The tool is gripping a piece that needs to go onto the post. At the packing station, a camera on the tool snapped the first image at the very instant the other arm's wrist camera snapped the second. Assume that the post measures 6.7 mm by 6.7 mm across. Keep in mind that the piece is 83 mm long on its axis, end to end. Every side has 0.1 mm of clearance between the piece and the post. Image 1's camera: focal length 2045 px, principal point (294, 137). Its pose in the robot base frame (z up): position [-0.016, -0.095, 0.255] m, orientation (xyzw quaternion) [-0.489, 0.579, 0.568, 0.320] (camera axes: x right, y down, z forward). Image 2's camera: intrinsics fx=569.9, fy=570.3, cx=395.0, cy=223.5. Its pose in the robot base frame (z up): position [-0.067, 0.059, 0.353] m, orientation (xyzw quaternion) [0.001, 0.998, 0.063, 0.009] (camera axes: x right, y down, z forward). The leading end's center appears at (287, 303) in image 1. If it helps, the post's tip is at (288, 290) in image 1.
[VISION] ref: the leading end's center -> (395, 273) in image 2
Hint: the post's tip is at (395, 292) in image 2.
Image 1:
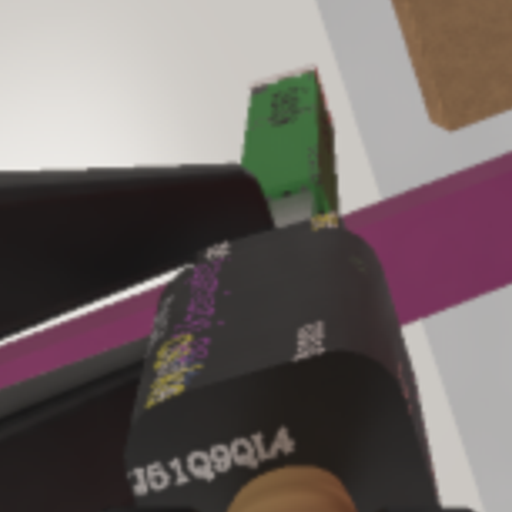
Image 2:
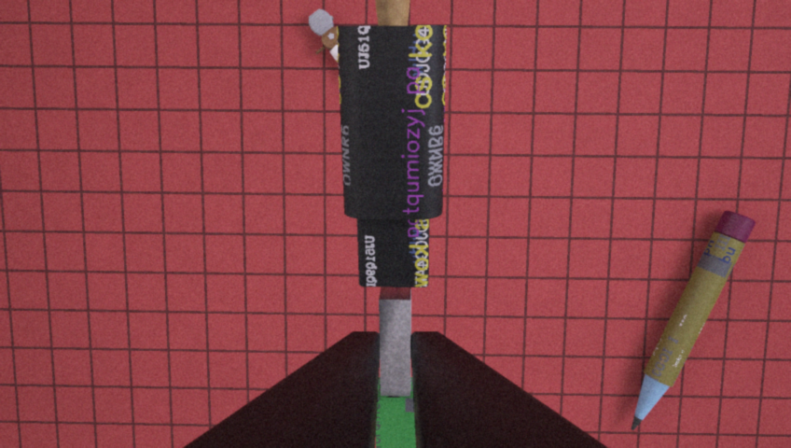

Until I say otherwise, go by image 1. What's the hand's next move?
It's lined up and straight, so slide it straight on.
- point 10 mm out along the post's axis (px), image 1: (287, 320)
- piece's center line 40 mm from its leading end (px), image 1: (287, 454)
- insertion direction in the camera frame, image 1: [0.00, -0.20, 0.98]
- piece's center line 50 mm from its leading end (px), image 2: (392, 25)
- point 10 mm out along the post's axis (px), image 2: (395, 249)
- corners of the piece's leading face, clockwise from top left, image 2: (365, 260), (428, 260), (428, 288), (358, 287)
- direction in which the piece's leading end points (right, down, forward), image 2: [0.01, 0.94, 0.33]
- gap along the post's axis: 4.5 mm
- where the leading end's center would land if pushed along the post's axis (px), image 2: (395, 292)
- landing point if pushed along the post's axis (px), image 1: (288, 289)
